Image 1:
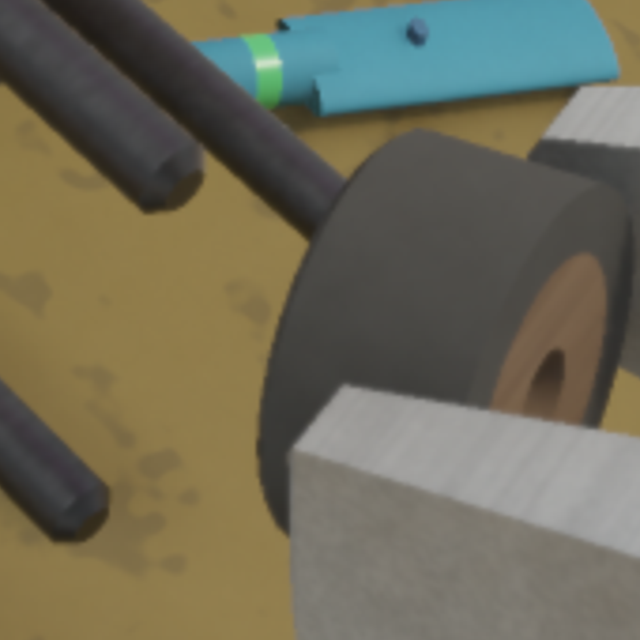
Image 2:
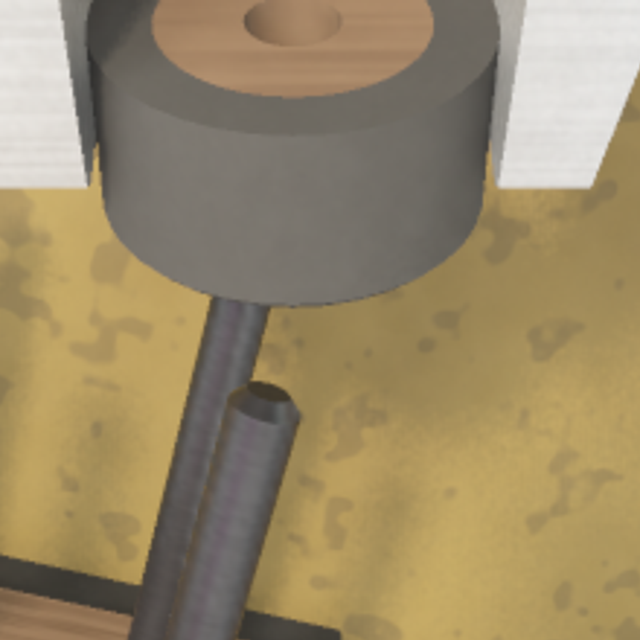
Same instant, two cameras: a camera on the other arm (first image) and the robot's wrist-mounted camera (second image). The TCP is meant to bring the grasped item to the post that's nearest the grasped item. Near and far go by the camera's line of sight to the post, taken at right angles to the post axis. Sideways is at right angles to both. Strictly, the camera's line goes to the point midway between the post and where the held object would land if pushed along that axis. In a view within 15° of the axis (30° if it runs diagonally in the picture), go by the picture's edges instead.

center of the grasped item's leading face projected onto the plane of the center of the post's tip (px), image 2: (244,378)
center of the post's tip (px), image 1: (185,190)
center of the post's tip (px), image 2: (268,391)
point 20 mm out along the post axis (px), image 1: (391,379)
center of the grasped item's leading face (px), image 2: (292,197)
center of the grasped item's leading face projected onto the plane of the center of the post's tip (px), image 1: (202,192)
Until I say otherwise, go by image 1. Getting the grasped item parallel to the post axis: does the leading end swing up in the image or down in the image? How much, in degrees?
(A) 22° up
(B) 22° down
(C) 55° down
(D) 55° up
A
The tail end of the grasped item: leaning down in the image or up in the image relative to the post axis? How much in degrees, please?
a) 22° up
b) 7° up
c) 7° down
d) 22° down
a
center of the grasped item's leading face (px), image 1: (355,331)
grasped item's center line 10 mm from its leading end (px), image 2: (292,71)
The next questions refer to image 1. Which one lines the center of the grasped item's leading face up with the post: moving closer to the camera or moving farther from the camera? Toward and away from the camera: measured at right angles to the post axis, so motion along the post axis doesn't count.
closer
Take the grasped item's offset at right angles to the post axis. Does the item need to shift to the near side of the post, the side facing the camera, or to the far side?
near
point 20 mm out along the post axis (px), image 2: (337,145)
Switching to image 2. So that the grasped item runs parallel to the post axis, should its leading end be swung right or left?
left
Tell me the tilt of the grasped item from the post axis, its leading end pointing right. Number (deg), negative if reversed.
13
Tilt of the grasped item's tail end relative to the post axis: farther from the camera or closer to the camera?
closer
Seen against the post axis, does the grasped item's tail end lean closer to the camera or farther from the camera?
closer
